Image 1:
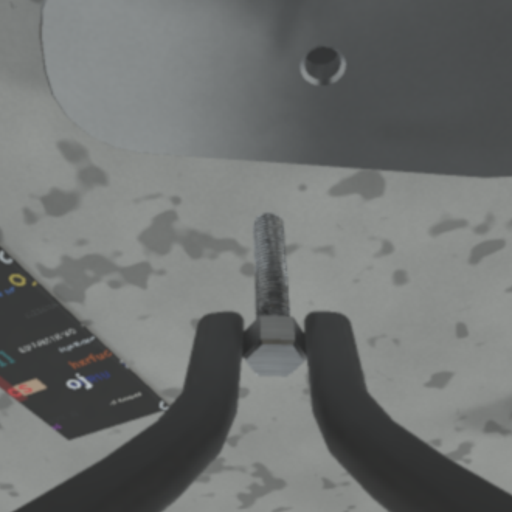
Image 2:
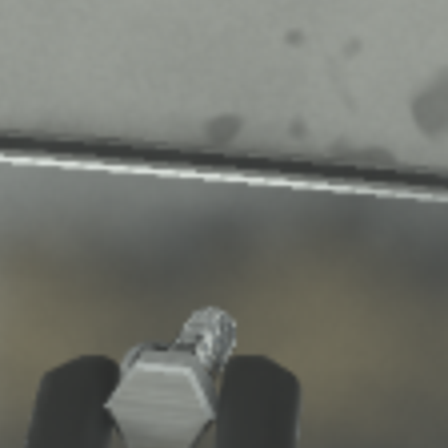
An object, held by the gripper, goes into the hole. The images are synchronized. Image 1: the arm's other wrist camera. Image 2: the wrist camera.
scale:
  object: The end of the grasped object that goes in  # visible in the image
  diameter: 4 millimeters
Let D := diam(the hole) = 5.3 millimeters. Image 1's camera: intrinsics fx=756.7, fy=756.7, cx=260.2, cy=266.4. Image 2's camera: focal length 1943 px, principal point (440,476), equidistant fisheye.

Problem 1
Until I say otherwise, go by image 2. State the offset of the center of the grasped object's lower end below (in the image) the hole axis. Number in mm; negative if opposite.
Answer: -9
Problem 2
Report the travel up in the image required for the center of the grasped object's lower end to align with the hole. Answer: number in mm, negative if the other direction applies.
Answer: -9
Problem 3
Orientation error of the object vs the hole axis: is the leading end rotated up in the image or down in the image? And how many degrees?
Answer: 0°
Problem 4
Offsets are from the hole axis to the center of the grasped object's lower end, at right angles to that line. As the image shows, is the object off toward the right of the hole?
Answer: Yes
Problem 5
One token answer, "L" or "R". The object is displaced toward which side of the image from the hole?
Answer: R
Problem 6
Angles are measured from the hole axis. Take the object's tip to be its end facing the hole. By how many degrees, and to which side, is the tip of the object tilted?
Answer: 2° to the right
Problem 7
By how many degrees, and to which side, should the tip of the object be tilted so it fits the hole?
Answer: 2° to the left
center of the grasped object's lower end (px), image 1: (268,223)
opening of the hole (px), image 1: (322,65)
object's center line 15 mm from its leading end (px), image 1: (272,309)
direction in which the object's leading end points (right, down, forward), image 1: [-0.03, -0.70, 0.71]
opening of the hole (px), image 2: (156,376)
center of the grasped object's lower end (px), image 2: (211,333)
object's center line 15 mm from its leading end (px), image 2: (178,384)
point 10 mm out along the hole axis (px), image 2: (139,406)
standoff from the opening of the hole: 23 mm
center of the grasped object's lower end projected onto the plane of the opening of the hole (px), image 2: (242,273)
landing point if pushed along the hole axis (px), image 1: (268,119)
